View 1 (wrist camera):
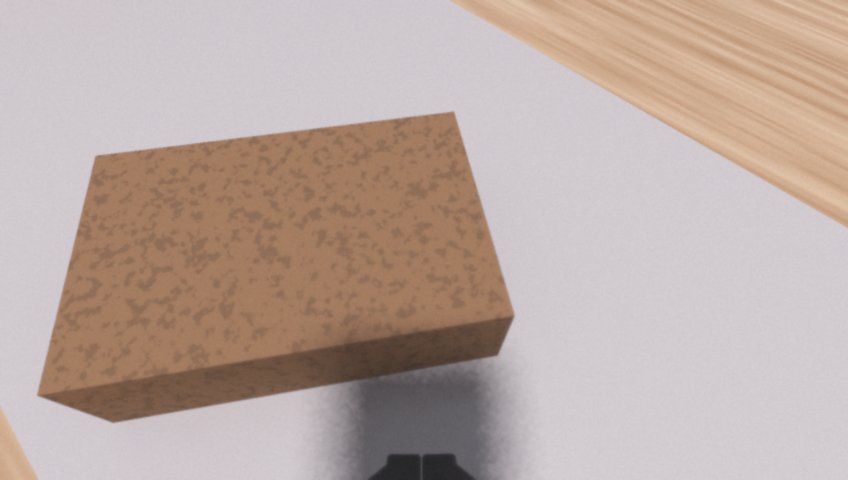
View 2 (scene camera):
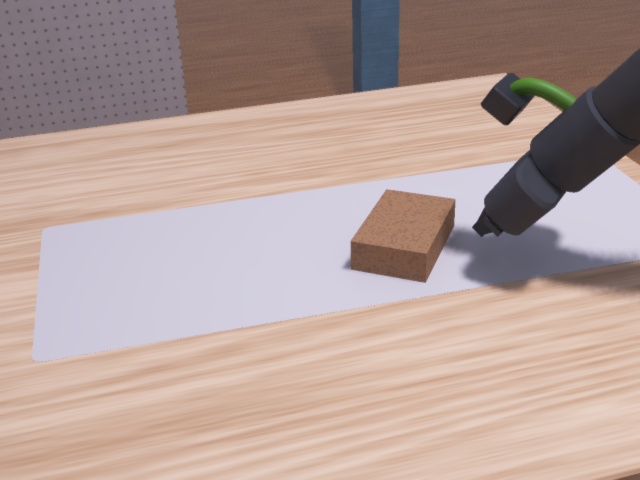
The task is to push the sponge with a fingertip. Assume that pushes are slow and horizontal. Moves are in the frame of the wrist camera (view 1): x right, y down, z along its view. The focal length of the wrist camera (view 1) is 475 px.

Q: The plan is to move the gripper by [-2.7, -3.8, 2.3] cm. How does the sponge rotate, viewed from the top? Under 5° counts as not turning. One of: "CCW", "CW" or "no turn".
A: no turn

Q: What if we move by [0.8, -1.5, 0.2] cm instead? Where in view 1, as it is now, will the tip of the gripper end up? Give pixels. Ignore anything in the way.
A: [456, 411]
